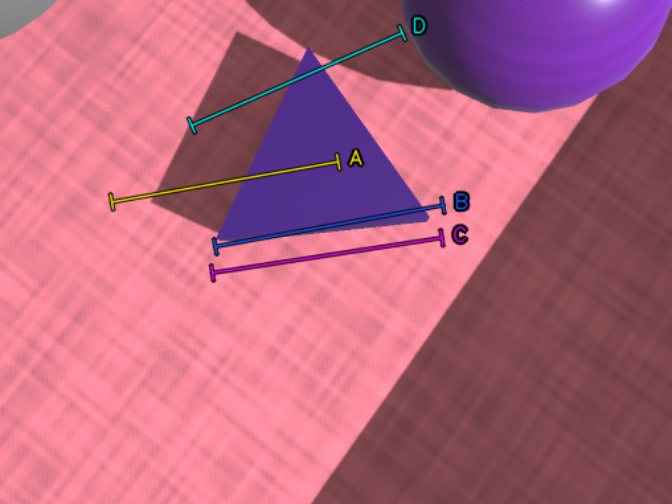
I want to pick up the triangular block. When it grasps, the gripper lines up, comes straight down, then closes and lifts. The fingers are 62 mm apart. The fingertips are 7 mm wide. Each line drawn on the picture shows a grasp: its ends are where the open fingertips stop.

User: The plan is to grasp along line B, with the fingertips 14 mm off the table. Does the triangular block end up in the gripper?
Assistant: Yes
